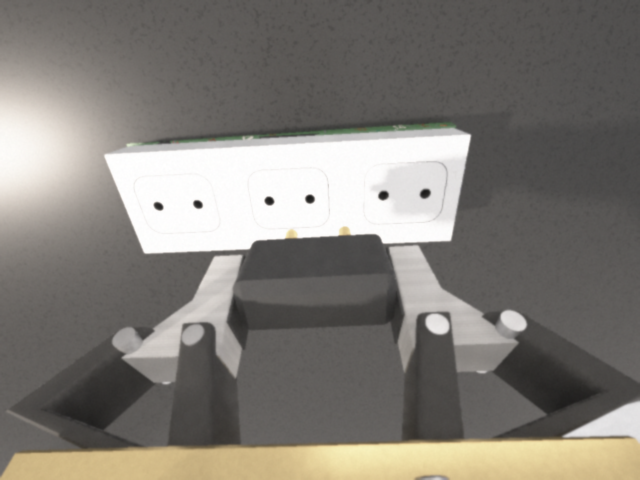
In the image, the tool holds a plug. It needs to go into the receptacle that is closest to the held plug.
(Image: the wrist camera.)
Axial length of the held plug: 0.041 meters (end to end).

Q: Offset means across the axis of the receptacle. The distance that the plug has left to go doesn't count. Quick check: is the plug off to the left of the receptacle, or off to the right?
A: It's off to the right.
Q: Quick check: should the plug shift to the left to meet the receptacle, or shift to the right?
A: It should shift to the left.
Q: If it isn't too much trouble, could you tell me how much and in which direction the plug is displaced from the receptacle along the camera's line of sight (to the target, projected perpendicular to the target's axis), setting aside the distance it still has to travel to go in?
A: 3.3 mm toward the camera
